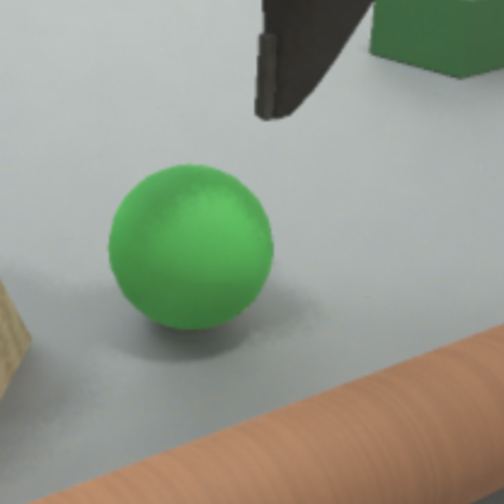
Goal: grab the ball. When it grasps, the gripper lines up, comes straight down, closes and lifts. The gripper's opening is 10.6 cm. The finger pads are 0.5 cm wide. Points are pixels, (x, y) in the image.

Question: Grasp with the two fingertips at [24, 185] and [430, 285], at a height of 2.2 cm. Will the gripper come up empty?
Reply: No.
